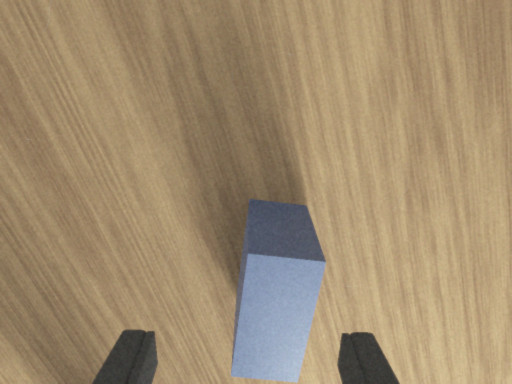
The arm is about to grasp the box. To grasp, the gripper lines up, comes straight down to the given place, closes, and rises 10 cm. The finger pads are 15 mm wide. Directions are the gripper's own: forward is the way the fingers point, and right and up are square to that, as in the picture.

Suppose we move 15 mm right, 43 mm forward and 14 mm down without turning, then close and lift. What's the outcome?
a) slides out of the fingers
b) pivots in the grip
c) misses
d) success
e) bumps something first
c
